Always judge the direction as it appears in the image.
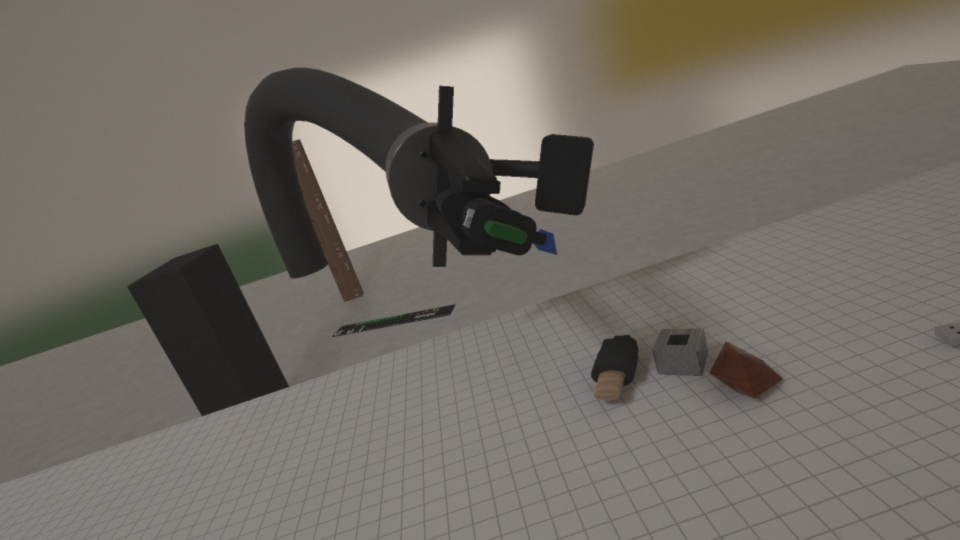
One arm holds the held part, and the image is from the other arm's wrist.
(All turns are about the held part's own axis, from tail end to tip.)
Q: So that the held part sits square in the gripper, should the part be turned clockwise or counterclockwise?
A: Counterclockwise
